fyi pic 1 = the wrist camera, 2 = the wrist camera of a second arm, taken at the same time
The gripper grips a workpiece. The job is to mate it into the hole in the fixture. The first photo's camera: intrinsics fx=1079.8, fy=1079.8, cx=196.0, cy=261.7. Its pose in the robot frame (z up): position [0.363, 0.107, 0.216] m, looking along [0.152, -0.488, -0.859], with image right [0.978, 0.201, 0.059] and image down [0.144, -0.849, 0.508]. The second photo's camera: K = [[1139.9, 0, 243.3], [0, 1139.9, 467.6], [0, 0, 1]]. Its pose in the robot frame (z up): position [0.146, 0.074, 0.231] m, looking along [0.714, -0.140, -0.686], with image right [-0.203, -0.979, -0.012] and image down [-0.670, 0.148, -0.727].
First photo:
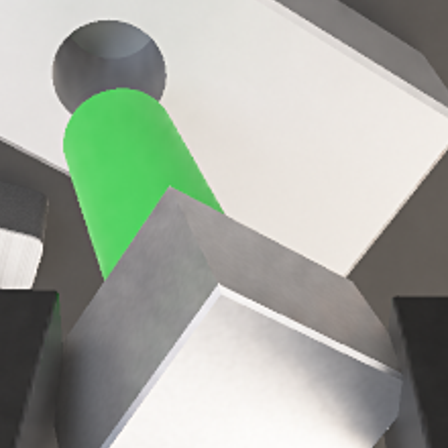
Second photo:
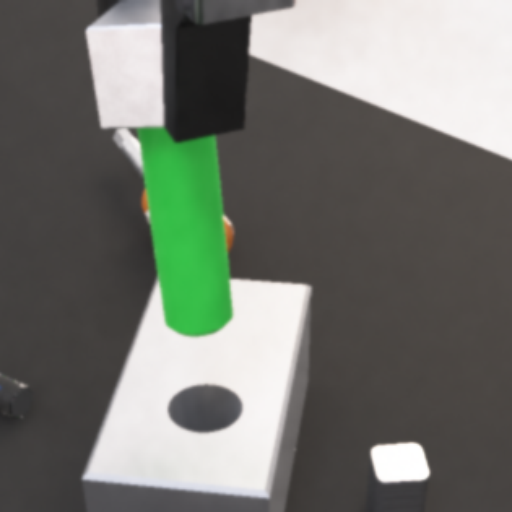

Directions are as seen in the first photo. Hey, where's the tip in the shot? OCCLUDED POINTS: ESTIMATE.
[117, 136]
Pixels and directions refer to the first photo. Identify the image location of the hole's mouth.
[109, 75]
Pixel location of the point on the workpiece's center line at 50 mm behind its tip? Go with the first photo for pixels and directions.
[192, 308]
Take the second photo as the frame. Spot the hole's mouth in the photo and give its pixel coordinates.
[205, 407]
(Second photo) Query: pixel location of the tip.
[199, 324]
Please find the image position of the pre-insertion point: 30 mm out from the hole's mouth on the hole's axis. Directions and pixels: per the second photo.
[200, 314]
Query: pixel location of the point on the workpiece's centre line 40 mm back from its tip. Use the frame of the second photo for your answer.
[180, 167]
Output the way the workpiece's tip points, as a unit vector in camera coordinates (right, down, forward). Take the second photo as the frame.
[0.09, 0.82, 0.56]
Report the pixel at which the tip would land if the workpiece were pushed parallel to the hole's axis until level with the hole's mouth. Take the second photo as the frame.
[203, 404]
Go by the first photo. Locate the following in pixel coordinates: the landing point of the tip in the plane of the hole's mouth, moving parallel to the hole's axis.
[117, 76]
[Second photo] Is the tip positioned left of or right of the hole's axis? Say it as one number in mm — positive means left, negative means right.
0.4
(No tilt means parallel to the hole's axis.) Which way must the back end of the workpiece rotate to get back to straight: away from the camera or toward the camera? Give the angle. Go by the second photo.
Toward the camera, 9°
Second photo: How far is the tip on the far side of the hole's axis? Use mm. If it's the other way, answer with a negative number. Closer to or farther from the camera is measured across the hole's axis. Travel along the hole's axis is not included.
1.4
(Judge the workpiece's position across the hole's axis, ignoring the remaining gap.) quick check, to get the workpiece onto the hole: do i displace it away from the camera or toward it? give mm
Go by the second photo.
toward the camera, 1.4 mm
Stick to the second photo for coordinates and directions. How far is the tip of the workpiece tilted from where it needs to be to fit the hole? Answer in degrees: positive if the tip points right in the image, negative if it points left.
+4°
